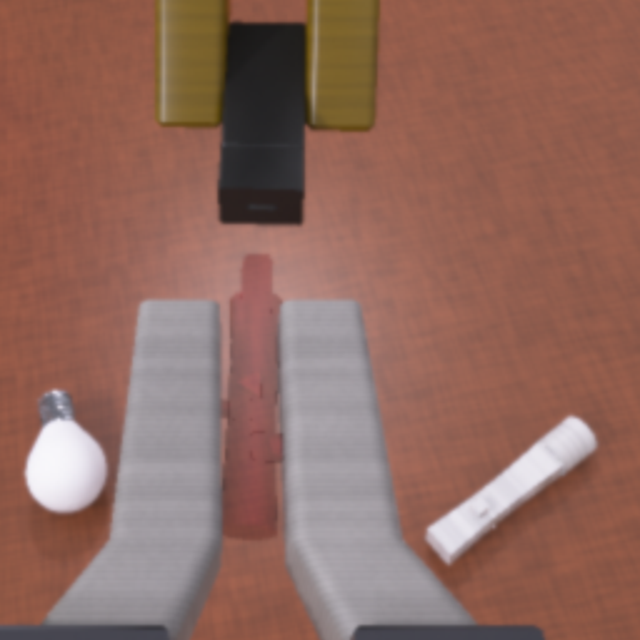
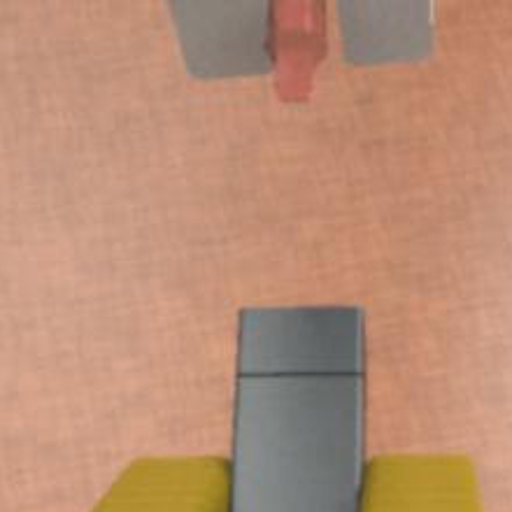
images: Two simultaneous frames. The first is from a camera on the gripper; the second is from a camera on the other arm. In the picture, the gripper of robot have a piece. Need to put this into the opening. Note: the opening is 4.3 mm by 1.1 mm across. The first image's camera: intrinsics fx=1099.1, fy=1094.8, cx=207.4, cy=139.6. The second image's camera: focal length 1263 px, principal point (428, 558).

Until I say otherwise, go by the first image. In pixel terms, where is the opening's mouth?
(260, 207)
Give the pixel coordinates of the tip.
(257, 254)
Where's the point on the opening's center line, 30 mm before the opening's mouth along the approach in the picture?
(253, 404)
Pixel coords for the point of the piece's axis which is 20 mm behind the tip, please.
(252, 407)
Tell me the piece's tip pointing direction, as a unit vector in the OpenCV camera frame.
[0.06, -0.79, 0.62]
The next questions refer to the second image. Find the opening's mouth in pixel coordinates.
(305, 332)
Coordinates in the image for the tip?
(294, 100)
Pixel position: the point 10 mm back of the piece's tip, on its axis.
(296, 21)
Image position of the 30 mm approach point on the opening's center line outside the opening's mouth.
(311, 101)
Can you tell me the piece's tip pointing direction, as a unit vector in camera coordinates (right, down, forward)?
[0.02, 0.92, -0.40]
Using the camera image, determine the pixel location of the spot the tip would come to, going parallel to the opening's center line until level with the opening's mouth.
(289, 244)
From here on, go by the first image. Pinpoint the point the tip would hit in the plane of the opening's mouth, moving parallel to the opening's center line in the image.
(262, 146)
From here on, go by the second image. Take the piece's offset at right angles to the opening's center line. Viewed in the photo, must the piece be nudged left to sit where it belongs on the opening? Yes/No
No
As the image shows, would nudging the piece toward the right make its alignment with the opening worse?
No
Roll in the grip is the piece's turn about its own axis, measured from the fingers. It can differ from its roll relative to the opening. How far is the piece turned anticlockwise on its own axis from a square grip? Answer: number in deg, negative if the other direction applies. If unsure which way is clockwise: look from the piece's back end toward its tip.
+2
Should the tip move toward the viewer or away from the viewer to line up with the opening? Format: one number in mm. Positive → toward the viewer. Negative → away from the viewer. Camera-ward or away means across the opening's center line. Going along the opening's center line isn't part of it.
-13.9
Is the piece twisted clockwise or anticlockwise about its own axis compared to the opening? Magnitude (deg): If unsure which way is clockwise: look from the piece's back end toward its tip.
0°
